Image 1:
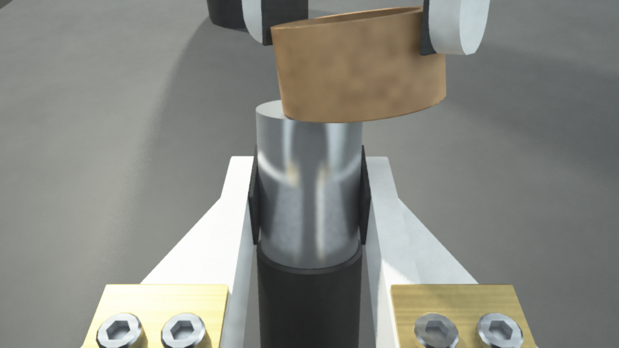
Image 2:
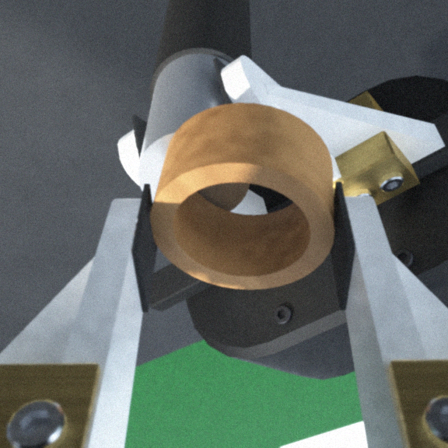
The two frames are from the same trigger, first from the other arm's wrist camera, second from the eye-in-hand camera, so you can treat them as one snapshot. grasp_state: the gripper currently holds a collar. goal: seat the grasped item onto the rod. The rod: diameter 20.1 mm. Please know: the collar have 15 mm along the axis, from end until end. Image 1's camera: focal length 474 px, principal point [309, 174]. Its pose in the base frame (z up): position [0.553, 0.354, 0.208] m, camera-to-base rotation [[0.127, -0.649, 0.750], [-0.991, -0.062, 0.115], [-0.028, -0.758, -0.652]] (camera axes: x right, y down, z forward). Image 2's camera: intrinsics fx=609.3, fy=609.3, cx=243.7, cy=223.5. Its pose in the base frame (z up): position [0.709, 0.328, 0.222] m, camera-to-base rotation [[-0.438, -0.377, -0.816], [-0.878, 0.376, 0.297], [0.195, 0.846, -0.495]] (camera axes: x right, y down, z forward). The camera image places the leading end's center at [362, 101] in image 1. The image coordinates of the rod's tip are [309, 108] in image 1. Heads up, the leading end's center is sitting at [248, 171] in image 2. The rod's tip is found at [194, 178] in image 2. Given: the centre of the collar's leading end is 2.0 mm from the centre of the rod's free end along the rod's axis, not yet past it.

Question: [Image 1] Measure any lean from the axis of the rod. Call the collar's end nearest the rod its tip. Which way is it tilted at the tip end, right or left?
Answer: right

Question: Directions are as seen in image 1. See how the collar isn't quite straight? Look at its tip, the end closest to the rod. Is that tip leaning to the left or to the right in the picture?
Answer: Right

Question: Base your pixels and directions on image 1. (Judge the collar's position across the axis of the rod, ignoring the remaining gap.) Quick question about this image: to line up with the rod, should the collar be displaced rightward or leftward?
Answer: It should be displaced leftward.

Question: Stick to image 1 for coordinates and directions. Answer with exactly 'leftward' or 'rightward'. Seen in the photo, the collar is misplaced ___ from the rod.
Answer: rightward

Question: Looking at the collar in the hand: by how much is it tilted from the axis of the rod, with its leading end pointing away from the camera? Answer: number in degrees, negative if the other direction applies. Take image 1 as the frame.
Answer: 1.5

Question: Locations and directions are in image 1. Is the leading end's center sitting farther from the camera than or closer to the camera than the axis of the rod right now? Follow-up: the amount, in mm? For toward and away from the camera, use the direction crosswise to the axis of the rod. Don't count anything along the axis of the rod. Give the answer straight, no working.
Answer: closer, 3 mm
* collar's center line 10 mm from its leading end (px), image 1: [357, 44]
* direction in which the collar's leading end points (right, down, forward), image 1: [0.13, 0.93, 0.35]
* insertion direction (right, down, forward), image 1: [0.00, 0.94, 0.34]
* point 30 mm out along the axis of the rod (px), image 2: [183, 306]
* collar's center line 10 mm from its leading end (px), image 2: [243, 212]
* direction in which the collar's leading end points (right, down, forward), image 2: [0.08, -0.72, 0.69]
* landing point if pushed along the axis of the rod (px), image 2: [248, 164]
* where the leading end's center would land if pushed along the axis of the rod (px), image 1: [362, 111]
